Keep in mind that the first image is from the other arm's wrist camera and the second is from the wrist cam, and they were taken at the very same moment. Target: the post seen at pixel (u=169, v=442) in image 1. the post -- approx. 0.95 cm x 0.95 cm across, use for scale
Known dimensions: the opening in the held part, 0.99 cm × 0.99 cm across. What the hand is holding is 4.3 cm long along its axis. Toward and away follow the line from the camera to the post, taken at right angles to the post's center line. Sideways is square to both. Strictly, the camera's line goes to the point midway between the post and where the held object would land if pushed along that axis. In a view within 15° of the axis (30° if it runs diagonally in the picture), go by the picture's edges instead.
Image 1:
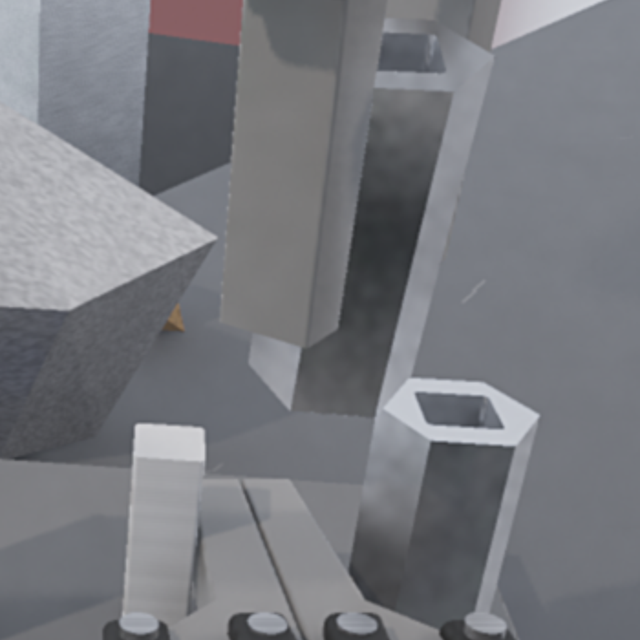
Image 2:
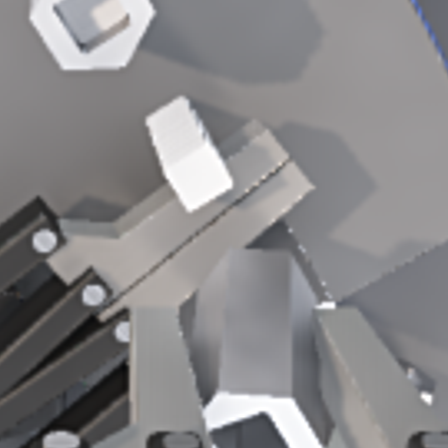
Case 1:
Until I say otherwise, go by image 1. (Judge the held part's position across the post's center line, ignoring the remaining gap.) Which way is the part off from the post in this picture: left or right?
right
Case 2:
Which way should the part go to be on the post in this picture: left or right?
left
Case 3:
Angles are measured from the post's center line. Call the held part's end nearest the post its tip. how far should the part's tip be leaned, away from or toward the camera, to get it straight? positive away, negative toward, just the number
-13°
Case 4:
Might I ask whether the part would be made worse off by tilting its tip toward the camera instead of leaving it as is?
No
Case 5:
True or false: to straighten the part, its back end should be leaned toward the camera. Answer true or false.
false
